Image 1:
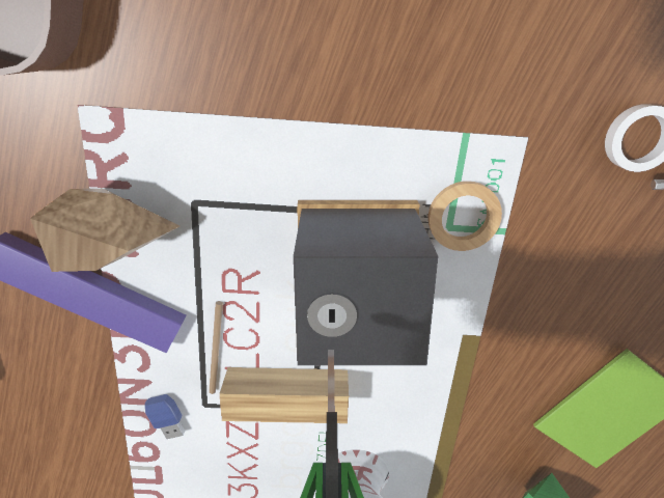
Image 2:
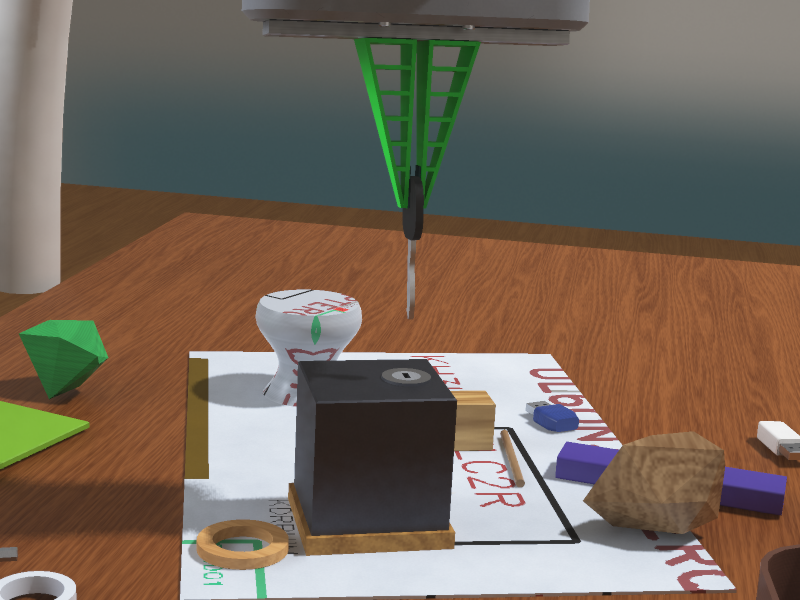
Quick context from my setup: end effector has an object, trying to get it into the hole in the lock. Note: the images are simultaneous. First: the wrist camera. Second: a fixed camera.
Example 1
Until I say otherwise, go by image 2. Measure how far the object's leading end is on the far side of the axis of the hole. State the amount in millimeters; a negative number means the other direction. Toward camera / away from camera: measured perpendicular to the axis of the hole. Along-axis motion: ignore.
-0.4
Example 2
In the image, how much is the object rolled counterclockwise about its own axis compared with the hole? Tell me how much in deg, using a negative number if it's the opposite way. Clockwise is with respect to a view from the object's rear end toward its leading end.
0
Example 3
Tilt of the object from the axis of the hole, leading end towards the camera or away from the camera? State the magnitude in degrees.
towards, 7°
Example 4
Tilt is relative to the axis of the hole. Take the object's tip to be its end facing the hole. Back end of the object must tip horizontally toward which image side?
Right
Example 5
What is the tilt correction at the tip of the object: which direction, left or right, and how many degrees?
Left, 2°
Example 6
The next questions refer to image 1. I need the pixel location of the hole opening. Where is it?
[332, 316]
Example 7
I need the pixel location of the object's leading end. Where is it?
[331, 351]
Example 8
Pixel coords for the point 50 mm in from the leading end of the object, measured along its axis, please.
[331, 477]
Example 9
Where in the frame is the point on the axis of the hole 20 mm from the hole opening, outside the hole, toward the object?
[332, 344]
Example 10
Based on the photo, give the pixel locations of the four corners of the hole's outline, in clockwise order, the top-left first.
[329, 309], [335, 309], [335, 322], [329, 322]
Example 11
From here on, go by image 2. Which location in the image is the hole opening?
[406, 375]
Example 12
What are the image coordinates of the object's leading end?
[410, 319]
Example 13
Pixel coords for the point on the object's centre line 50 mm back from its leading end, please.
[412, 199]
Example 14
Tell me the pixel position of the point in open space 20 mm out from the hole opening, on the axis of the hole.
[408, 330]
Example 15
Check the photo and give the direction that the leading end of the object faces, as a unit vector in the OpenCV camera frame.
[-0.02, 0.99, 0.15]
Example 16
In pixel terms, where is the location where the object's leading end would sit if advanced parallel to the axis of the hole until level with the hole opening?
[407, 376]
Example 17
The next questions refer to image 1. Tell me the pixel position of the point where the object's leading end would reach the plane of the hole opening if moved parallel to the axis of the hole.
[331, 314]
